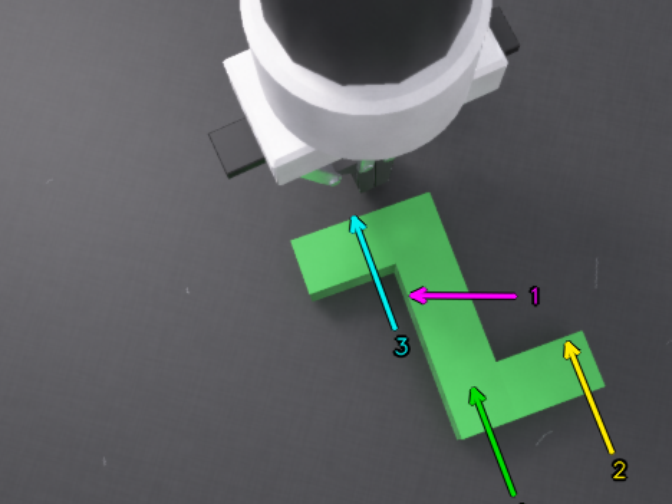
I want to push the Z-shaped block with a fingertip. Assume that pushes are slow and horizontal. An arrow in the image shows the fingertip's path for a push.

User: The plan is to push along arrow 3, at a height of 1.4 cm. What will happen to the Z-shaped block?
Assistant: It slides, and turns clockwise by about 15° (seen from above).

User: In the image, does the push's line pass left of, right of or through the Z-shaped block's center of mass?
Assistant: Left of it

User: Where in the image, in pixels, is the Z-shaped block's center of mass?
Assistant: (443, 315)
